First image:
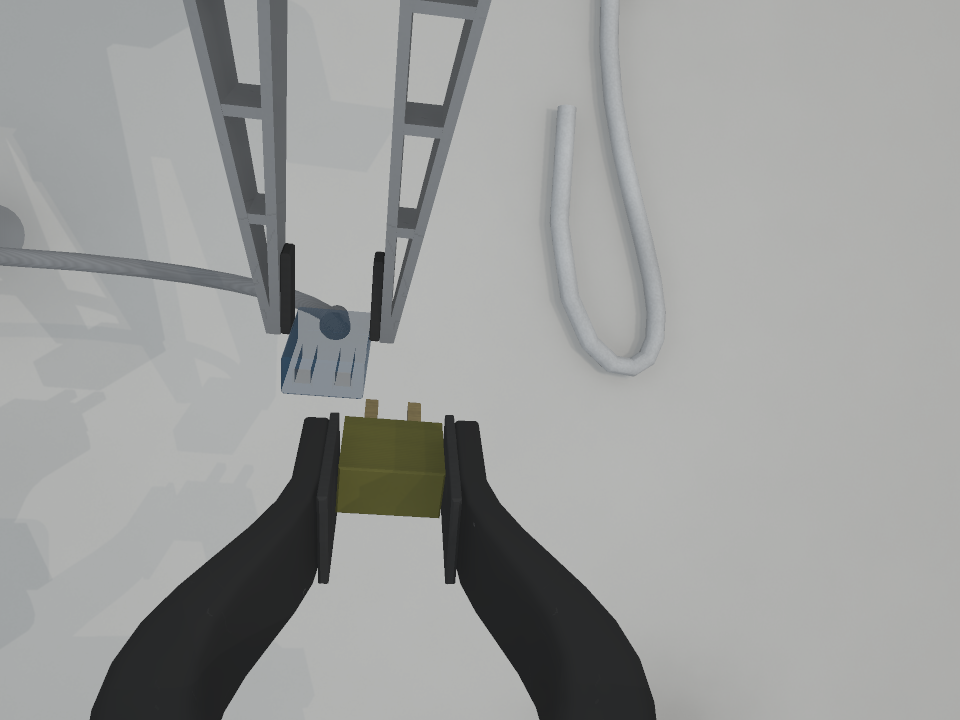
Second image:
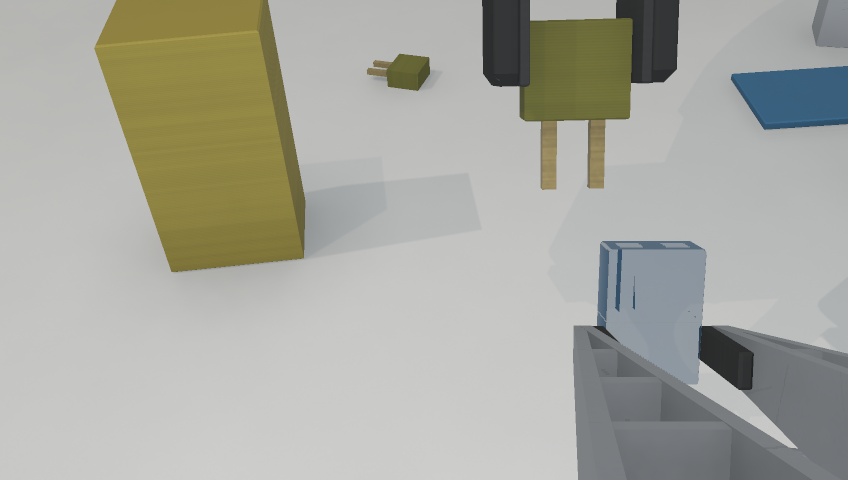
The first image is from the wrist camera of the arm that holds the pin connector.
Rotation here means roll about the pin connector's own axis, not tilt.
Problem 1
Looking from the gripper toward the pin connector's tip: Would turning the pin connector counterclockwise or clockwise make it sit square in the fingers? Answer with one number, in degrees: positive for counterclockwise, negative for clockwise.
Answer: 3
